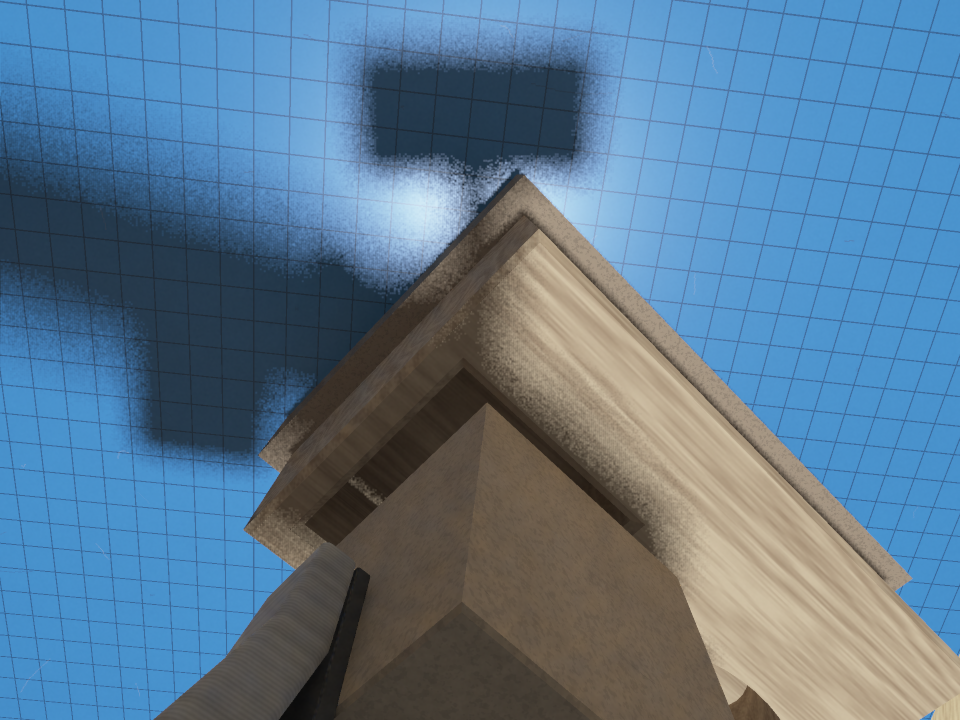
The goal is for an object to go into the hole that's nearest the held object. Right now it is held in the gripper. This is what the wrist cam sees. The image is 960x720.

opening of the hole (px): [467, 527]
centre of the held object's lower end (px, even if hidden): [490, 571]
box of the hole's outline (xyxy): [301, 370, 632, 660]
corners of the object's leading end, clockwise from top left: [316, 567], [487, 405], [672, 575], [493, 711]
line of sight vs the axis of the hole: 33°
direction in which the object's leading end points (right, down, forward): [0.07, -0.29, 0.95]
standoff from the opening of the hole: 15.2 mm
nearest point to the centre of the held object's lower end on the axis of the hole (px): [466, 569]
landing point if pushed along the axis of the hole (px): [489, 529]
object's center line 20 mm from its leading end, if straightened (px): [493, 645]
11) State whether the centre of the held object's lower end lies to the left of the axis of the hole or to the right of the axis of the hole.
right
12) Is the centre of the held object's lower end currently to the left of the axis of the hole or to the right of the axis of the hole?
right
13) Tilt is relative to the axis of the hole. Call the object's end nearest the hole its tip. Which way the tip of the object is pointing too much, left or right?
It points too much to the right.
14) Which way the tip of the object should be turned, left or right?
It should be turned to the left.
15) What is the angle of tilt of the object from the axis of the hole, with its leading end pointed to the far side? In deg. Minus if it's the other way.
0
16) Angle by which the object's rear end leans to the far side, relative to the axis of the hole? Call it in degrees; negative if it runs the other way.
0
